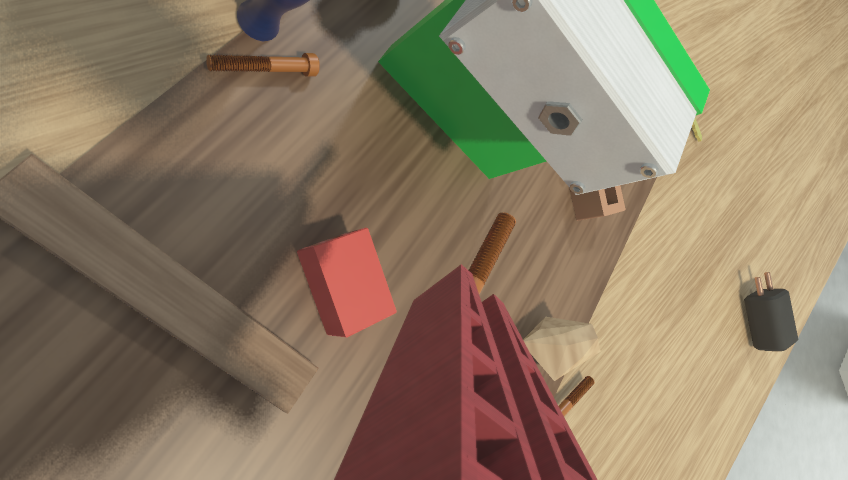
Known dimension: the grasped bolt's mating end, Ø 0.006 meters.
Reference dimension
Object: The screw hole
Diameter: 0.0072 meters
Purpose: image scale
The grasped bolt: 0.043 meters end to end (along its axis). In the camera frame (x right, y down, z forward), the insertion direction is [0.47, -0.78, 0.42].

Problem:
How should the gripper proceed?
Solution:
It's lined up and straight, so slide it straight in.
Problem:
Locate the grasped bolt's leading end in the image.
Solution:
[507, 218]
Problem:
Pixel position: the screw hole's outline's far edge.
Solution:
[555, 127]
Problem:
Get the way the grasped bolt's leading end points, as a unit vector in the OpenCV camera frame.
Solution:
[0.47, -0.78, 0.42]
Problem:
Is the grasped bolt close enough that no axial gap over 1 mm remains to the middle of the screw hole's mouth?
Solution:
no
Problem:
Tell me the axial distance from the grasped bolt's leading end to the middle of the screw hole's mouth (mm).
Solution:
42.2
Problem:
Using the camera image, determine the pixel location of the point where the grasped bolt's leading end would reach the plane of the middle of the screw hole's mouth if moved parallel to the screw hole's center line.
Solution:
[557, 121]
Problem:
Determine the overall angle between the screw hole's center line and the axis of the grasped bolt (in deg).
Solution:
0
